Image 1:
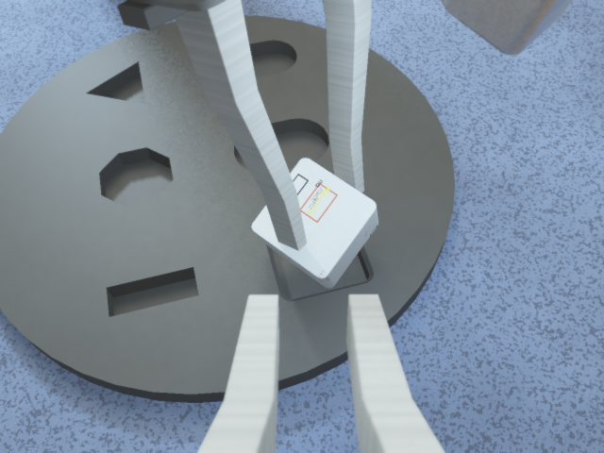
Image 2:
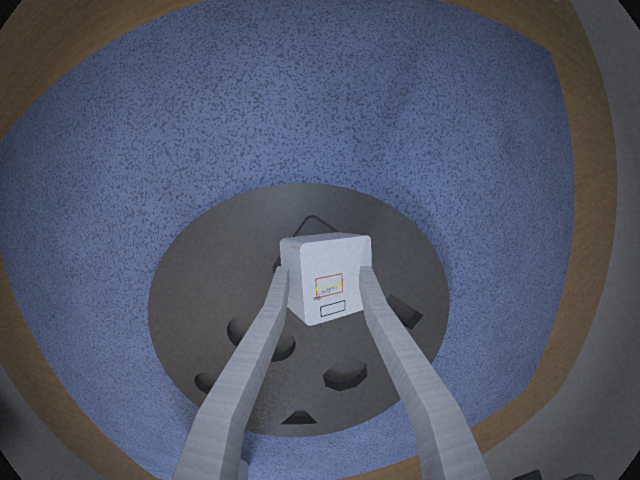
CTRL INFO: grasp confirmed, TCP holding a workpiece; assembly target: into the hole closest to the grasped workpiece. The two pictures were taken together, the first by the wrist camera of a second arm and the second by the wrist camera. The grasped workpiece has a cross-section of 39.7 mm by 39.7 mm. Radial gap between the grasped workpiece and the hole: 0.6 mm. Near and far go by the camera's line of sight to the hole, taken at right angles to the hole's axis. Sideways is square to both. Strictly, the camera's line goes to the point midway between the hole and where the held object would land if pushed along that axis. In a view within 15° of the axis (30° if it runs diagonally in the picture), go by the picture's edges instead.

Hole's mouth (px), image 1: [317, 251]
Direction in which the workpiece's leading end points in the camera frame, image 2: [-0.48, -0.09, 0.87]
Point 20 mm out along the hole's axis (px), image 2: [323, 272]
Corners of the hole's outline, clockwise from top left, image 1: [265, 227], [345, 209], [371, 277], [285, 299]
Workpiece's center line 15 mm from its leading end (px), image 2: [327, 274]
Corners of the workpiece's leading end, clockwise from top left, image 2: [279, 238], [341, 231], [343, 293], [285, 307]
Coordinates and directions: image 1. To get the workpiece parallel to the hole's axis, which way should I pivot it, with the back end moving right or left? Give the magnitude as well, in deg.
7° right
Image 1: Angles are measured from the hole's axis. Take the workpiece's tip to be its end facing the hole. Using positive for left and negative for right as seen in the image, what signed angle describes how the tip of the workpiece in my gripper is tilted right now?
-7°
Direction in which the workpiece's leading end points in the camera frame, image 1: [0.16, 0.24, 0.96]
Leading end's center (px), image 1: [321, 231]
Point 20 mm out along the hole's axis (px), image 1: [316, 228]
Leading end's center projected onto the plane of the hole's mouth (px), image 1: [321, 245]
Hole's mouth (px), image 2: [318, 261]
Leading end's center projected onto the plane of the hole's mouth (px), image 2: [311, 262]
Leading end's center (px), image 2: [314, 268]
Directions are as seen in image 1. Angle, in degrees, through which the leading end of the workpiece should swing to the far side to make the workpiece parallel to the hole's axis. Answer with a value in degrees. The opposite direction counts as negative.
-20
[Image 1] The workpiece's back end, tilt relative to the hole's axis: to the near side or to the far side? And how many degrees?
20° to the near side
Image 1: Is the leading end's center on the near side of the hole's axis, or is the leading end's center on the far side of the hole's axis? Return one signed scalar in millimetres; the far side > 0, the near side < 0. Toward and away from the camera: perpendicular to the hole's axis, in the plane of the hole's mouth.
+3.8
